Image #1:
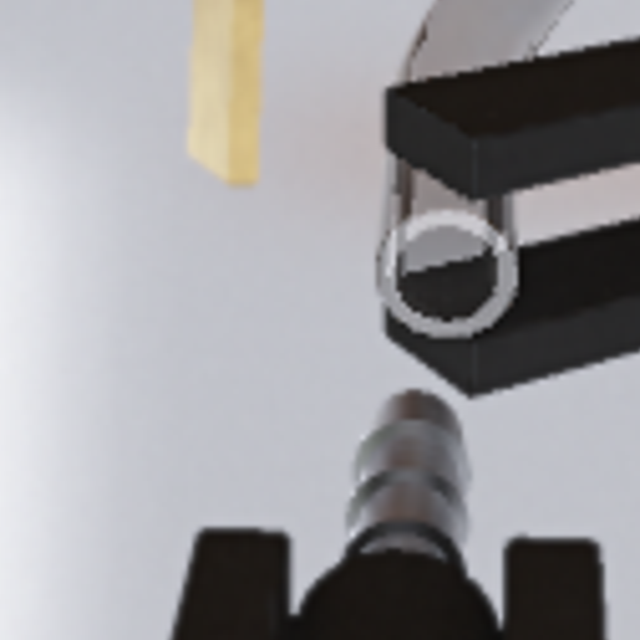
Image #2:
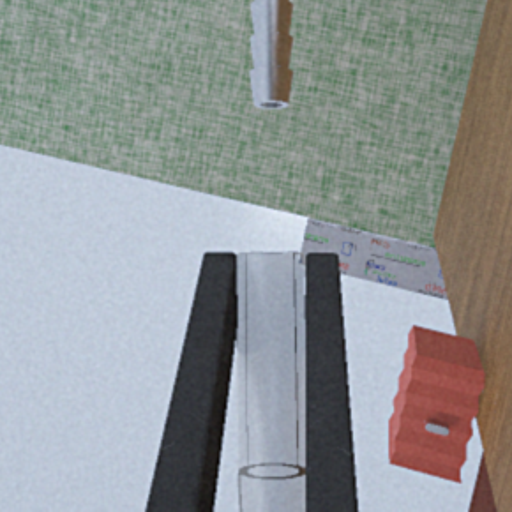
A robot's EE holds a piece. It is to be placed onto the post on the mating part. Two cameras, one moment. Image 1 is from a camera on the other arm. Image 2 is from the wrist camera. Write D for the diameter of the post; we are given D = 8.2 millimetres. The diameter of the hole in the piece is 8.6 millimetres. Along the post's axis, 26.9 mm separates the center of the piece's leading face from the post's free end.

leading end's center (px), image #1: (446,274)
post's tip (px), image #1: (415,430)
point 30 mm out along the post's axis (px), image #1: (430,259)
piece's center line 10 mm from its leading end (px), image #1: (447,223)
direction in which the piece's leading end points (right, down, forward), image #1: [-0.04, 0.34, -0.94]
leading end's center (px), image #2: (270,252)
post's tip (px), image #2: (271,105)
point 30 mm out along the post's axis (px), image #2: (270,271)
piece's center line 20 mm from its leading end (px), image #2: (271,372)
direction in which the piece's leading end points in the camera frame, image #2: [-0.01, -0.98, 0.22]
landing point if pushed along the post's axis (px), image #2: (271,103)
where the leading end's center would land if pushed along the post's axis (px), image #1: (435,430)
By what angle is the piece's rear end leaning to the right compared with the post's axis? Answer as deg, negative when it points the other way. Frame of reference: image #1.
-1
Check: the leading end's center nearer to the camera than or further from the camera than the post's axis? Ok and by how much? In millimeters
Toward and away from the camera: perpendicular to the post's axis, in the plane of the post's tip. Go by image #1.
0.2 mm nearer
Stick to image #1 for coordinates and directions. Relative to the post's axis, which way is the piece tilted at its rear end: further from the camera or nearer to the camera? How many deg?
1° nearer
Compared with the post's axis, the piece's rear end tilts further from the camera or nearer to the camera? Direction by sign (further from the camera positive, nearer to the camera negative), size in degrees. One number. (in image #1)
-1
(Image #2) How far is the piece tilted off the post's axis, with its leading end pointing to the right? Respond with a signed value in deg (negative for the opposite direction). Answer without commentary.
-1
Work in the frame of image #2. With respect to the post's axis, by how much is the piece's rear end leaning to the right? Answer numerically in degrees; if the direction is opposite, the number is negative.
1
